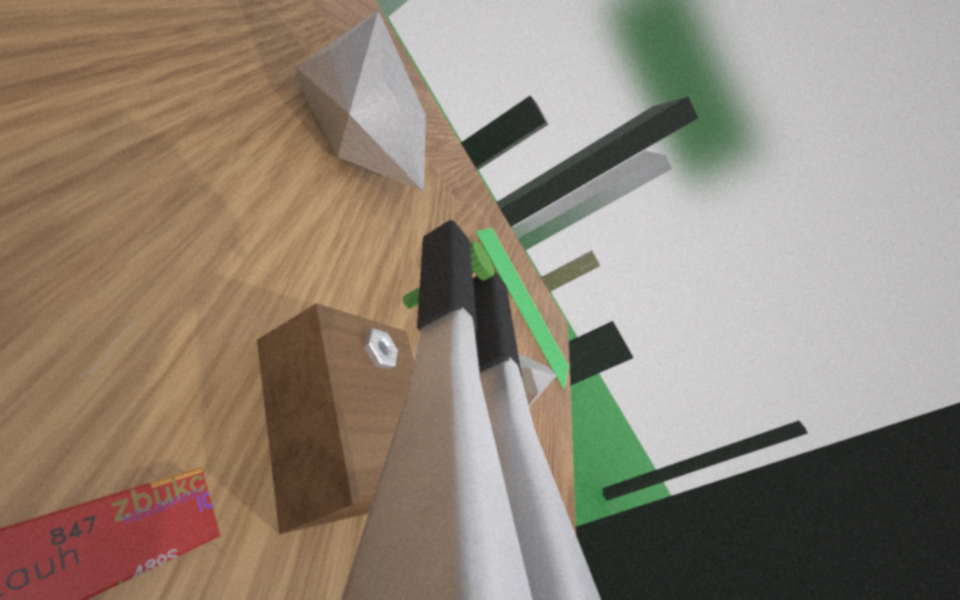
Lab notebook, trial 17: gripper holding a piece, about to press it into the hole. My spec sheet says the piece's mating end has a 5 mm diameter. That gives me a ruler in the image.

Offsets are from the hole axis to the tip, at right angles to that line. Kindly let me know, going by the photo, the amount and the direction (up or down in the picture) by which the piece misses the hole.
Up, 9.0 mm
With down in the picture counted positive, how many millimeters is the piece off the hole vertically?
-9.0 mm
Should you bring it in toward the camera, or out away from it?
In toward the camera
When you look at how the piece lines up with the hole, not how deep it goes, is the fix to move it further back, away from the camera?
No
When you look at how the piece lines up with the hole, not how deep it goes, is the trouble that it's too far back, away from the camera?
Yes
